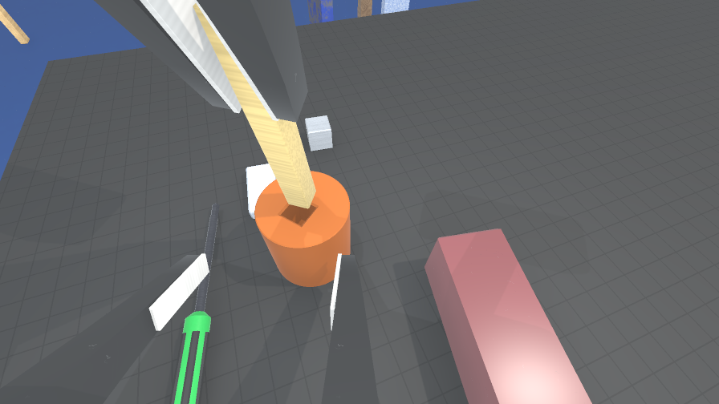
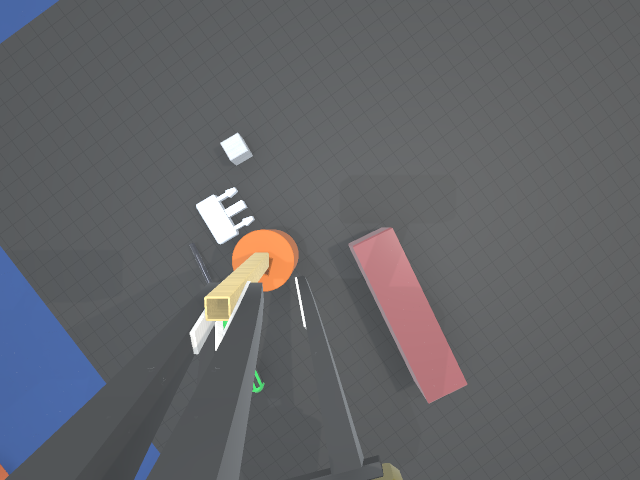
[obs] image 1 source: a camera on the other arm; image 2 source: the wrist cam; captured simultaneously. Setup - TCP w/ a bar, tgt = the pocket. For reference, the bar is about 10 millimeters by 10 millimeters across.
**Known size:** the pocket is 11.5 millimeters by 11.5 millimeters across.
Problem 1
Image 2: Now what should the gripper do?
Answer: Swing the bar's rear end 7 degrees up in the image, pivoting on its tip. Turn it 14 degrees clockwise, as seen from its rear end. Move the bar 0.9 mm left and 4.1 mm down in the image. Then guide it straight in.
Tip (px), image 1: [302, 196]
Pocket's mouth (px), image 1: [298, 210]
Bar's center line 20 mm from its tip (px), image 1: [292, 170]
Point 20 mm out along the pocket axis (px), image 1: [291, 181]
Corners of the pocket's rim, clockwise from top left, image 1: [295, 196], [316, 206], [301, 224], [280, 213]
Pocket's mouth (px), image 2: [261, 265]
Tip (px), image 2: [261, 259]
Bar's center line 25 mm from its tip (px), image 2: [252, 269]
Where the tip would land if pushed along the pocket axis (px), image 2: [263, 259]
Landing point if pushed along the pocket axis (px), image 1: [303, 203]

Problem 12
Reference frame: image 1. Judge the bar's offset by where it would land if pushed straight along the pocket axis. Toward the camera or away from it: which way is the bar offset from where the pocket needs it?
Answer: Away

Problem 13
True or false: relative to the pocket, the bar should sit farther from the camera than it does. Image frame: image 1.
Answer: False

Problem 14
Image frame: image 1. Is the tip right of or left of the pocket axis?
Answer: Right

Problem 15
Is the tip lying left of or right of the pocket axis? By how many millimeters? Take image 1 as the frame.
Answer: 3.0 mm right
